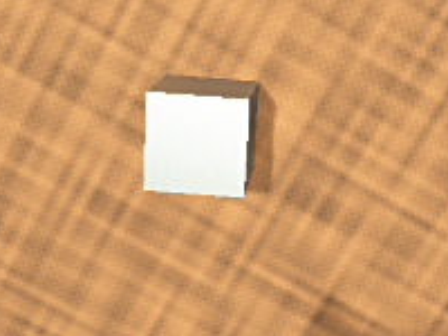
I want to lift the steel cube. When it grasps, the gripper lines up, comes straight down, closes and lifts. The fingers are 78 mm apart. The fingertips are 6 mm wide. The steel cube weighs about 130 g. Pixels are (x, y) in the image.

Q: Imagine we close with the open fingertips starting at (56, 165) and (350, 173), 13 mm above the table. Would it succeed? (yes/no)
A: yes
